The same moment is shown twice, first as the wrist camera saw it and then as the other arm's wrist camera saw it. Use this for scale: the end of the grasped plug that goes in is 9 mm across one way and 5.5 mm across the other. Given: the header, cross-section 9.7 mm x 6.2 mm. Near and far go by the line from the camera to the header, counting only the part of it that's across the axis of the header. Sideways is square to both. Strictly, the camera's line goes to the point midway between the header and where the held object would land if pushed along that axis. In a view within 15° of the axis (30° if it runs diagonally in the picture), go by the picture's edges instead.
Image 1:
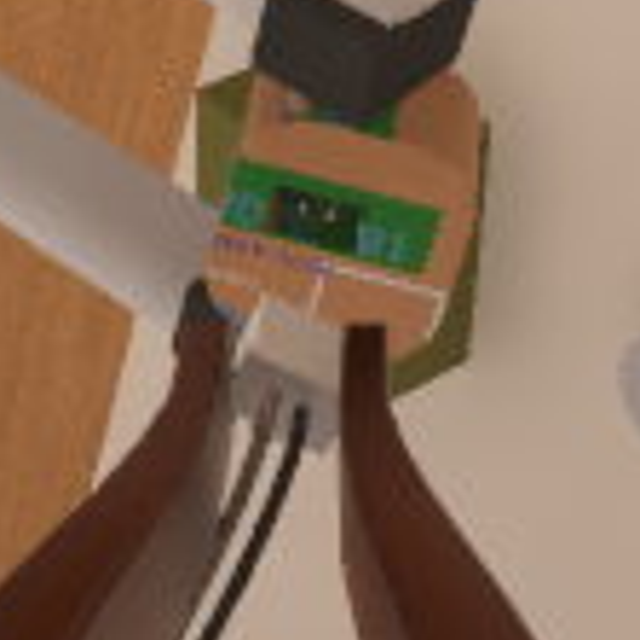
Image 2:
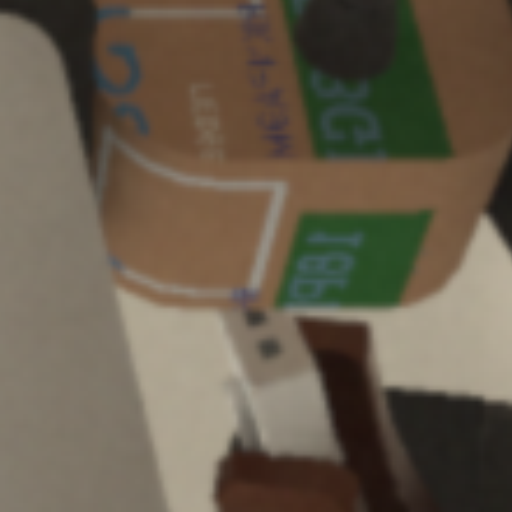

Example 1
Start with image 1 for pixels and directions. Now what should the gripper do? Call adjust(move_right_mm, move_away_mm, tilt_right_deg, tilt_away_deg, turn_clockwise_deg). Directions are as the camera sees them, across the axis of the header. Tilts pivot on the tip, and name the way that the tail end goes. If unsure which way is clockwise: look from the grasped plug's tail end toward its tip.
adjust(0.0, 0.1, -1, 16, -13)

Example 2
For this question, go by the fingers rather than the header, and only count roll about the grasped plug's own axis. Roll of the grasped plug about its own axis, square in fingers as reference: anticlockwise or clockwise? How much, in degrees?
28° clockwise
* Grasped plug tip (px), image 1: (294, 335)
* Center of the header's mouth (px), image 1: (315, 219)
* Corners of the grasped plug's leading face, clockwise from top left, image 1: (265, 290), (350, 332), (323, 379), (238, 337)
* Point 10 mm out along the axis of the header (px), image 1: (305, 277)
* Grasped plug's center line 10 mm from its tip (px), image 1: (289, 376)
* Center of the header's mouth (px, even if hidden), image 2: (300, 193)
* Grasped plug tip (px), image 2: (262, 332)
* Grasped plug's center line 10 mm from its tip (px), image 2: (278, 391)
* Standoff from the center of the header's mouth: 19.5 mm
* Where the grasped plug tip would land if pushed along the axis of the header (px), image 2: (302, 193)
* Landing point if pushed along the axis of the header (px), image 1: (315, 218)

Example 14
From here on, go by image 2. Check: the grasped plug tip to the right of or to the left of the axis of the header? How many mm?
0.1 mm right
